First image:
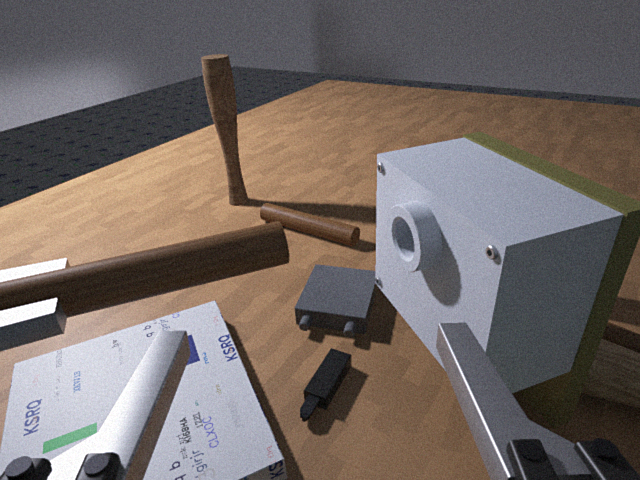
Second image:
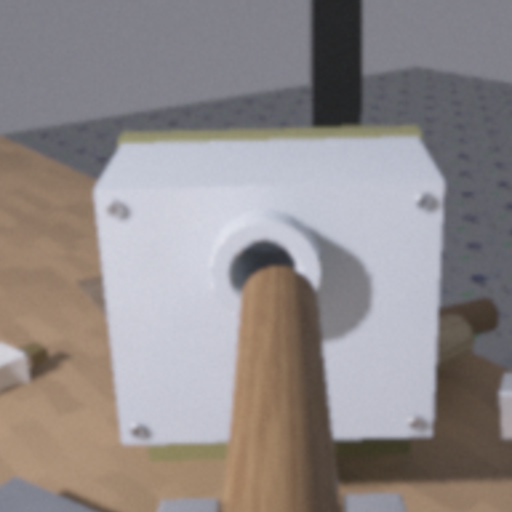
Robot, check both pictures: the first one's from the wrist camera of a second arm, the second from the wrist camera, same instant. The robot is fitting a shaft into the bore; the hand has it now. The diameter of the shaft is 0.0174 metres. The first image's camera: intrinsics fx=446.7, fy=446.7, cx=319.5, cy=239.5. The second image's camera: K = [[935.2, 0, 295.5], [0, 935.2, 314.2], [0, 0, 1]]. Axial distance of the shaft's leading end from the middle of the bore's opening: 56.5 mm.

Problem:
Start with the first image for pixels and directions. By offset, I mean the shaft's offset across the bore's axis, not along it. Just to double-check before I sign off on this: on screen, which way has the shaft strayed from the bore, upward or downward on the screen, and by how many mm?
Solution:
Upward, 10.6 mm
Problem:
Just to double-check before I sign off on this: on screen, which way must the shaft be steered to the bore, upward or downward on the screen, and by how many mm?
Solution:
Downward, 10.6 mm
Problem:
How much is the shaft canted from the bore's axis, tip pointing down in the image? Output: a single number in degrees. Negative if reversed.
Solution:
0.0
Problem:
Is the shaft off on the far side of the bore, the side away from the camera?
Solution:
No
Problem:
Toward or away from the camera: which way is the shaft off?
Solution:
Toward the camera
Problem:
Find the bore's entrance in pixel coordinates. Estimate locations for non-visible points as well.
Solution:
[402, 239]
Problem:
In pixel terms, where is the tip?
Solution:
[283, 242]
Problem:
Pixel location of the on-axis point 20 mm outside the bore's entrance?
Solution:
[362, 248]
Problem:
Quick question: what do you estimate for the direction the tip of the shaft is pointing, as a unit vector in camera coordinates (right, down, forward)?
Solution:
[0.94, -0.22, 0.26]
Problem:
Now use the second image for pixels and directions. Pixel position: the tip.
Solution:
[279, 303]
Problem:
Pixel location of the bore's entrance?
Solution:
[265, 274]
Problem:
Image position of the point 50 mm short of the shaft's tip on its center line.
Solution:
[280, 417]
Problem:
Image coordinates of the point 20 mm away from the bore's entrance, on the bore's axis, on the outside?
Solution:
[264, 302]
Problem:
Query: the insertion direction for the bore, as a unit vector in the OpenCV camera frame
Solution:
[-0.02, -0.41, 0.91]
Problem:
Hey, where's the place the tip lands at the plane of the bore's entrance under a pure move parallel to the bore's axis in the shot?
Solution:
[278, 221]
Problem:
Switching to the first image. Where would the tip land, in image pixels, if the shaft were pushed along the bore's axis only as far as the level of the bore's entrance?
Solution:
[408, 213]
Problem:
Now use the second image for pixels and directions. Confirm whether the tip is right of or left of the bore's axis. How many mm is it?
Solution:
right, 3.5 mm
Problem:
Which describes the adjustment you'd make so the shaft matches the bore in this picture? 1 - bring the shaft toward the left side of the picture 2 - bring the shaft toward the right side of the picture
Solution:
1
